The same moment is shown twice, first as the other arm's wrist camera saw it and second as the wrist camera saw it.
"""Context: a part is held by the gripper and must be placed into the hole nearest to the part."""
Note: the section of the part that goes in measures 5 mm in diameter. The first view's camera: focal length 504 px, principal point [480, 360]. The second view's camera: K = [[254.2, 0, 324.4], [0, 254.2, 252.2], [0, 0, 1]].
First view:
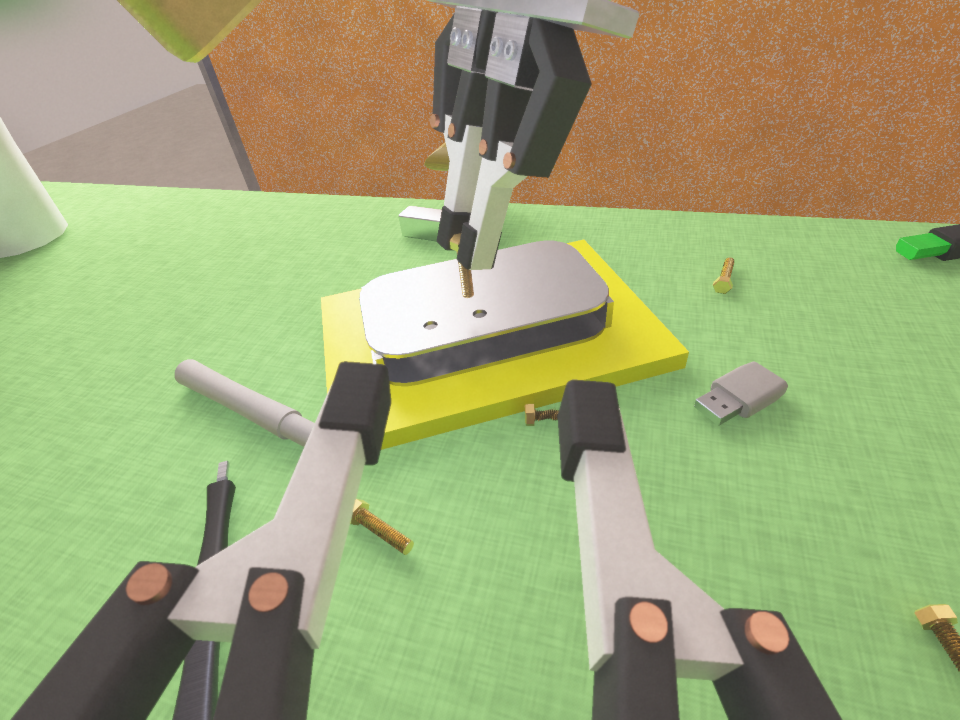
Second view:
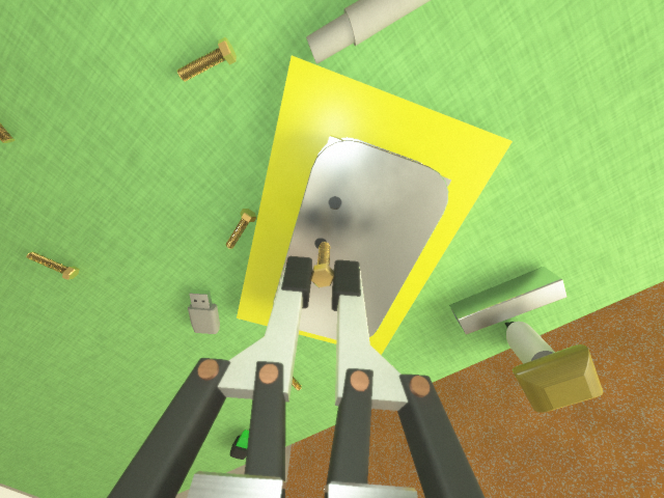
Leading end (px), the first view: [468, 295]
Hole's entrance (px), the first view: [479, 313]
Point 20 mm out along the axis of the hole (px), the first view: [475, 272]
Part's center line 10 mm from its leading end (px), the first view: [465, 274]
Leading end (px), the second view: [324, 246]
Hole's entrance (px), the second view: [320, 243]
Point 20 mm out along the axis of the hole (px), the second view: [318, 264]
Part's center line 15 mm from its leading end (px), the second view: [323, 263]
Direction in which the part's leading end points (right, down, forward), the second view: [0.03, -0.46, 0.89]
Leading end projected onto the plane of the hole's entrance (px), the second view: [325, 237]
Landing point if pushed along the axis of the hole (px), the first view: [470, 314]
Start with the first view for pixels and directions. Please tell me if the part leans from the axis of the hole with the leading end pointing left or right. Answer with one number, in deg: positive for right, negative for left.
0
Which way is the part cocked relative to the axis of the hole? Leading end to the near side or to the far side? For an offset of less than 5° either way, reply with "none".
none
